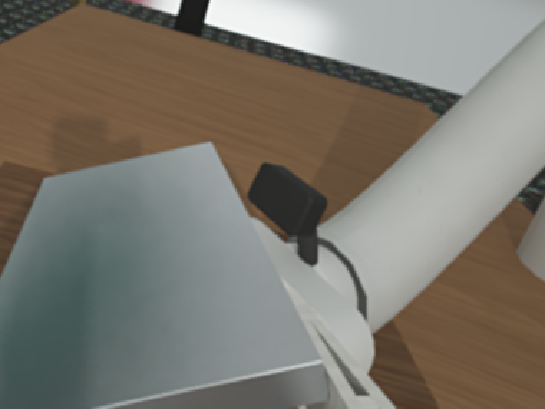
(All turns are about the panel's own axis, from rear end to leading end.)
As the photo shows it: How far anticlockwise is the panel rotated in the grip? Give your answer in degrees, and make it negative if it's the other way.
13
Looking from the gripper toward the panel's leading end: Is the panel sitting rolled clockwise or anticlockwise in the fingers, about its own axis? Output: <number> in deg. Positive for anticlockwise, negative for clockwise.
13
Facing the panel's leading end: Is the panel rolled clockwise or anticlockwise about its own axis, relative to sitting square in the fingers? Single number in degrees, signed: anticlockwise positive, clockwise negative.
-13
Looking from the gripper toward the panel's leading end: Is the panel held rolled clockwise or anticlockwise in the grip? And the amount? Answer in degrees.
13° anticlockwise
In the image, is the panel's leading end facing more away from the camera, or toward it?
away
